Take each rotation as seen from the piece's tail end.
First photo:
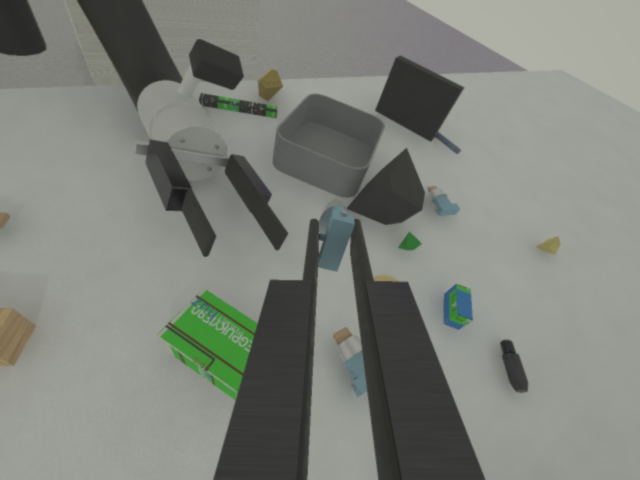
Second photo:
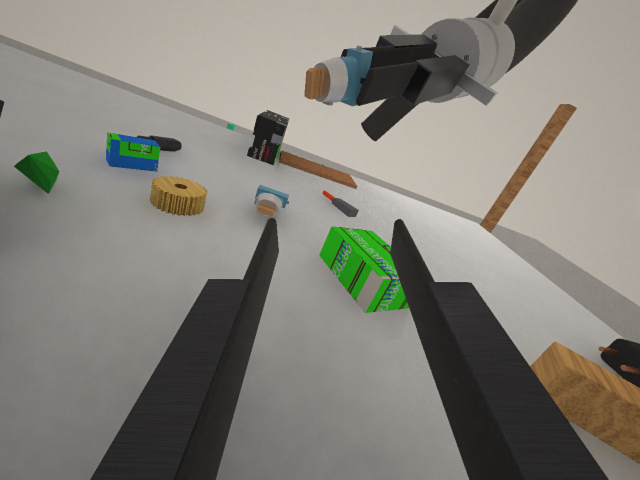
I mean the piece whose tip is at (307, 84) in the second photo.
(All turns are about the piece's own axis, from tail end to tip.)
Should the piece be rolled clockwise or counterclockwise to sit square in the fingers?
counterclockwise
